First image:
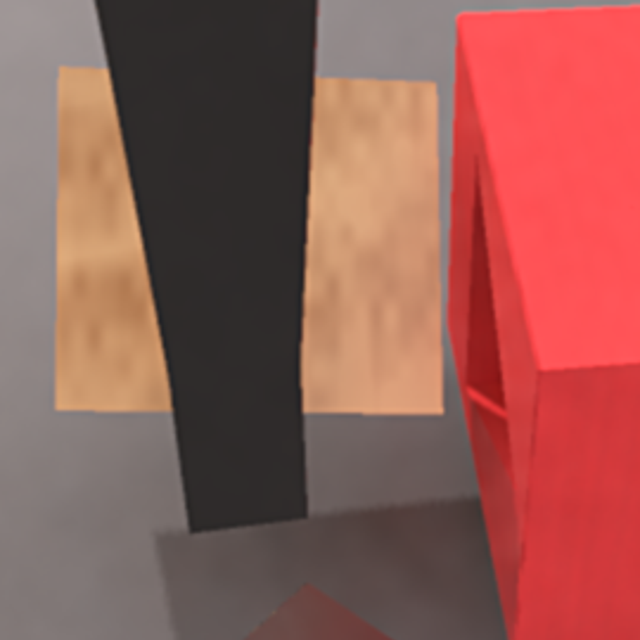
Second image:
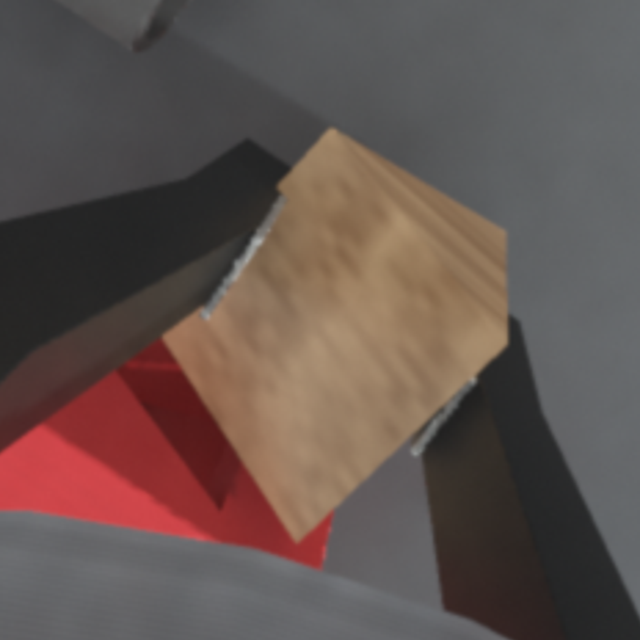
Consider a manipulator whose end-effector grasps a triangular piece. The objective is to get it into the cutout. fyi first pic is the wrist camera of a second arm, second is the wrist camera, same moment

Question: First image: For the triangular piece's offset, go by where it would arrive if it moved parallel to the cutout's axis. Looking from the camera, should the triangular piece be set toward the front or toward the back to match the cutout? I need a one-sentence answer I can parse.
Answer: It should be set toward the front.
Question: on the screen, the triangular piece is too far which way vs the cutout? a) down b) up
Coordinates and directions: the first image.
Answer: b
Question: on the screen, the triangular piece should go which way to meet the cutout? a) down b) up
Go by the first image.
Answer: a
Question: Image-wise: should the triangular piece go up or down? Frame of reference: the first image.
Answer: Down
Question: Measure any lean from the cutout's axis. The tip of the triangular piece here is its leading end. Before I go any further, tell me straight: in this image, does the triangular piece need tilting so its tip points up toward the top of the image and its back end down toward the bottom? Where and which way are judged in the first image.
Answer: Yes
